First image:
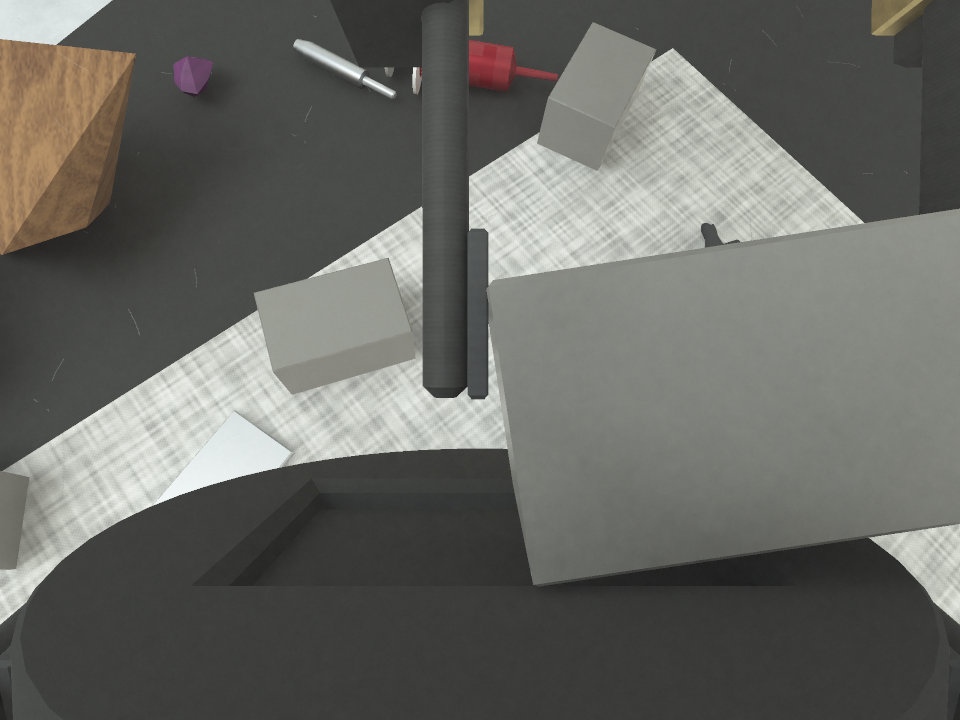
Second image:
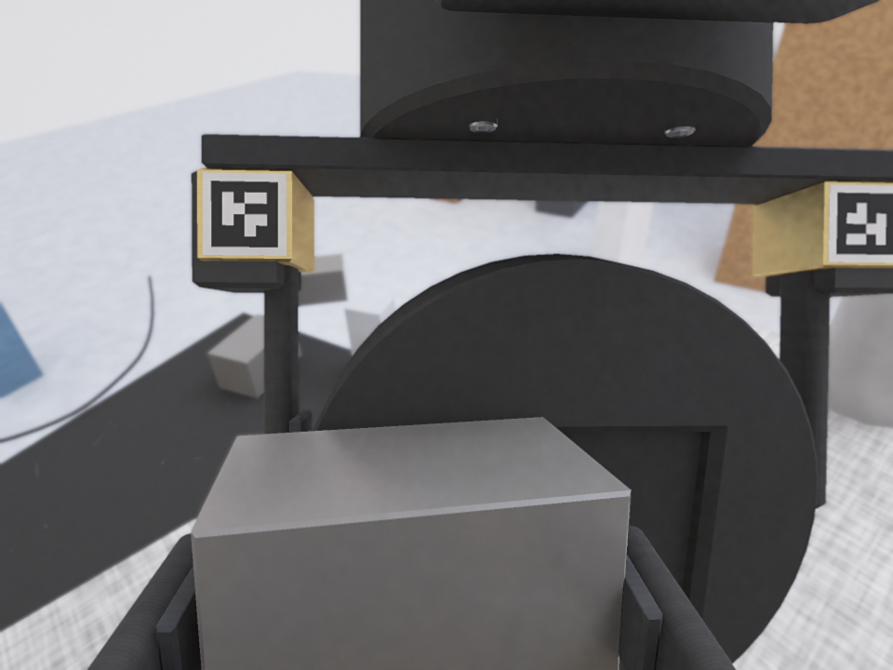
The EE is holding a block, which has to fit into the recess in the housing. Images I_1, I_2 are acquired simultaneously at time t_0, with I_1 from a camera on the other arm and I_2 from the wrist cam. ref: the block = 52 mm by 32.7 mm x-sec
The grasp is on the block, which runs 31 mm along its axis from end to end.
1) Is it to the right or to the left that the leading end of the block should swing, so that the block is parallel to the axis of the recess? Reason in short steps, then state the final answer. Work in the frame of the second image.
Leading end at (399, 514)
30 mm back along its center line: (428, 632)
If it were straight, that would be at (391, 645)
The difference has a component of 38.5 px to the right
At about 8.18 px/mm, that's 38.5 / 8.18 = 4.7 mm
Its rear end leans asin(4.7 / 30) = 9° that way, so its leading end points to the left
Answer: Right

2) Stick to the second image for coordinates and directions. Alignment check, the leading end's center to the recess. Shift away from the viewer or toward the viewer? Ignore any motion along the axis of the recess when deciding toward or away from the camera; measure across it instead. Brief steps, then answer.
The second image: leading end at (399, 514), recess at (554, 533)
The first image: leading end at (724, 496), recess at (490, 518)
Let g be the gap along the axis, d the offset away from the second image's camera, and s the offset to the right in the second image
s ≈ -27.2 mm
In the second image it looks -12.6 mm out along the axis: 0.57 g + 0.8 d + 0.17 s = -12.6
In the first image it looks 2.8 mm out along the axis: 0.95 g + 0.3 d - 0.07 s = 2.8
Solving: g = 5.3 mm, d = -13.7 mm
Answer: Away

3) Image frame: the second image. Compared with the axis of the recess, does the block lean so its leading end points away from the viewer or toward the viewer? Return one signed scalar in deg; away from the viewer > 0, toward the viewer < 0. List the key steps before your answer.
If it were straight, the block would be seen about 31° from end-on
It's seen about 29° from end-on
Its rear end leans 31 - 29 = 2° toward the viewer, so its leading end points away from the viewer
Answer: 2
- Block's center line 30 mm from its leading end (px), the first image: (697, 260)
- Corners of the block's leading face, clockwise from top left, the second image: (241, 437), (539, 419), (533, 578), (251, 614)
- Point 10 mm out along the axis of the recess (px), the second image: (568, 566)
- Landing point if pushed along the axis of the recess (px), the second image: (400, 498)
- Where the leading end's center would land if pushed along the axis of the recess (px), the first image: (723, 537)

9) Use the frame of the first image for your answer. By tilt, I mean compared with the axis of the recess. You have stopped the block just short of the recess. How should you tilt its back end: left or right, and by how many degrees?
Right, 8°

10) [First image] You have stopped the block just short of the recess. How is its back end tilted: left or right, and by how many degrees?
Left, 8°
